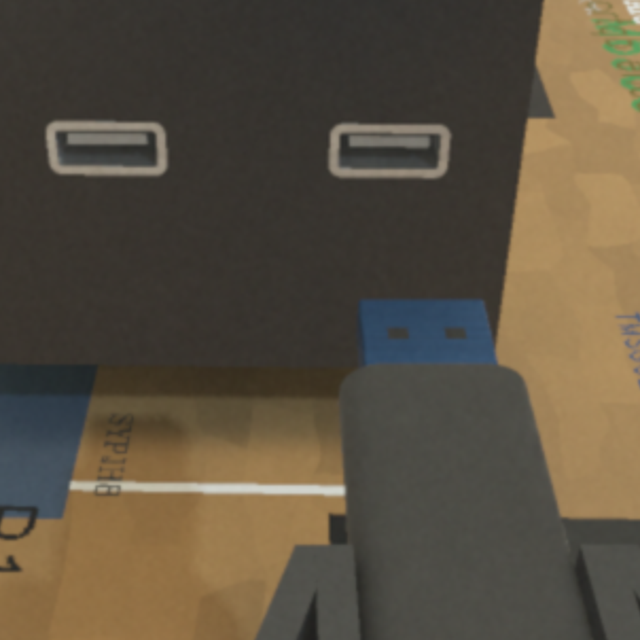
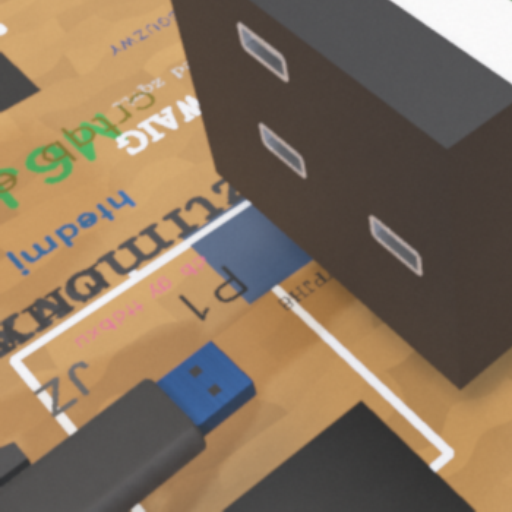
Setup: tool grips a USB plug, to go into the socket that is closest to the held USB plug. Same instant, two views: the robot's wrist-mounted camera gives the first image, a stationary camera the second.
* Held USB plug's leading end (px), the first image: (419, 318)
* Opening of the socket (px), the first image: (389, 151)
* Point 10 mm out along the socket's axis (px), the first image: (393, 190)
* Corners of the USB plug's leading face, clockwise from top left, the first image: (358, 298), (483, 298), (478, 337), (356, 337)
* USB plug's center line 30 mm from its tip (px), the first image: (454, 536)
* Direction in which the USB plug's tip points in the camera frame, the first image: [0.00, -0.64, 0.77]
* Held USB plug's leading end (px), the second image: (234, 366)
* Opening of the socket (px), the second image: (395, 245)
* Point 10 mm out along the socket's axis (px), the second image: (354, 275)
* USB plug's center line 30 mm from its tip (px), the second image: (86, 482)
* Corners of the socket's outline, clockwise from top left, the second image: (373, 219), (417, 255), (418, 271), (375, 235)
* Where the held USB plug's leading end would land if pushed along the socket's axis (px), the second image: (398, 245)
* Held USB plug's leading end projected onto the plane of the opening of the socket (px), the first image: (396, 145)
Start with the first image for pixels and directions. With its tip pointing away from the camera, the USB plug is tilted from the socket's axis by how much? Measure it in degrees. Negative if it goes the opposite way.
-1
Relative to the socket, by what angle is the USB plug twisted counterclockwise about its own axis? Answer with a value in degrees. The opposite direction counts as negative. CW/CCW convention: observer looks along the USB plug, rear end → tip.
0
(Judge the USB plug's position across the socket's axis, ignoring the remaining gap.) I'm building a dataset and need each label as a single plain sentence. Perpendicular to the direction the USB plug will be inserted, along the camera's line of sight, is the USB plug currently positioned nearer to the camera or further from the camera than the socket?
It is positioned nearer to the camera.
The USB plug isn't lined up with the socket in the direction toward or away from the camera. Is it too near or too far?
Too near
